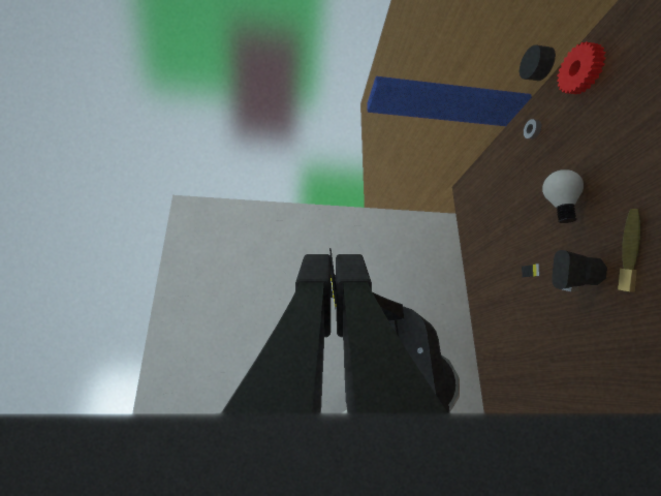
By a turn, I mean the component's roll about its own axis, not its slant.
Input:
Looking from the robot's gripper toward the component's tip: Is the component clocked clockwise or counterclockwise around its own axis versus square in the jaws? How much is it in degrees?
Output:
counterclockwise, 7°

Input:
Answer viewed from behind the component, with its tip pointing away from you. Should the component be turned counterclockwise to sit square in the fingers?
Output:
no
